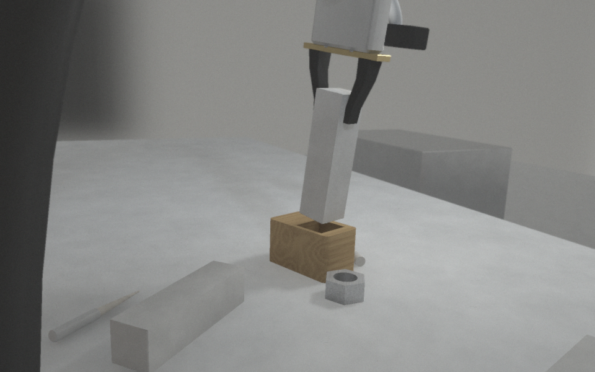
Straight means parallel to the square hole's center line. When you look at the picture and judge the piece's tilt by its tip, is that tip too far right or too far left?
The tip is too far left.

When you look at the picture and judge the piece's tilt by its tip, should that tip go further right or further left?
The tip should go further right.

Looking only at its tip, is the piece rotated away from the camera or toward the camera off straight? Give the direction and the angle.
Away from the camera, 6°

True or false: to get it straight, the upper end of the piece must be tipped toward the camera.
False

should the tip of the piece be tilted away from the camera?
no
